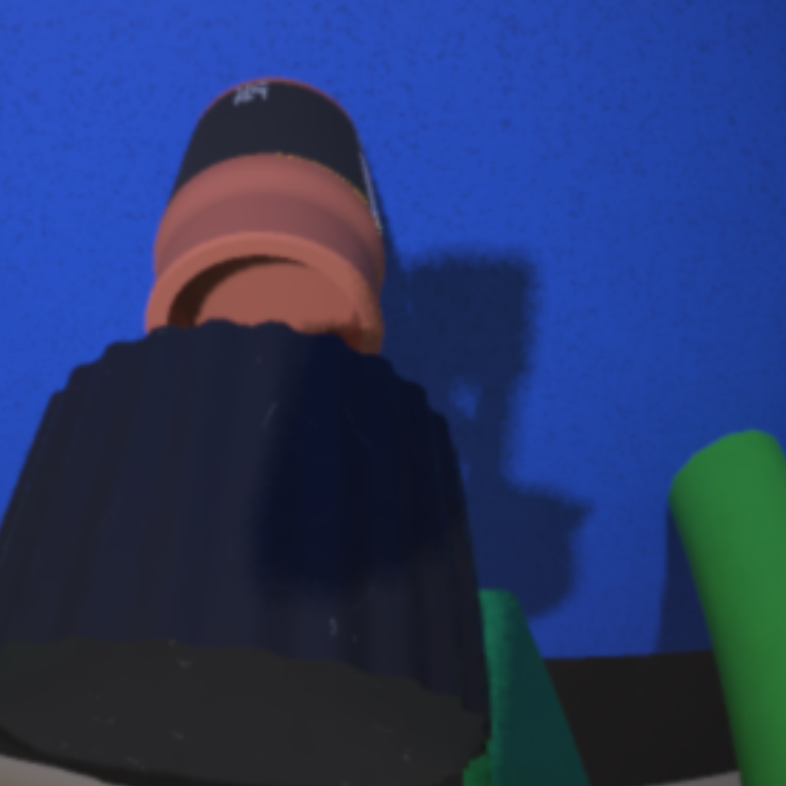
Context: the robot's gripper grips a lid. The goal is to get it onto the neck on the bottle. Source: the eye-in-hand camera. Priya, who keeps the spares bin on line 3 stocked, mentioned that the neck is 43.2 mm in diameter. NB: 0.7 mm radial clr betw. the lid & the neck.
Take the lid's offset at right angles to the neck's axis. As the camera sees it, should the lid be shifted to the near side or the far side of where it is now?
the far side

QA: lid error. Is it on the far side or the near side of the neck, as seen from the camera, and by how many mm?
Near side, 14.6 mm
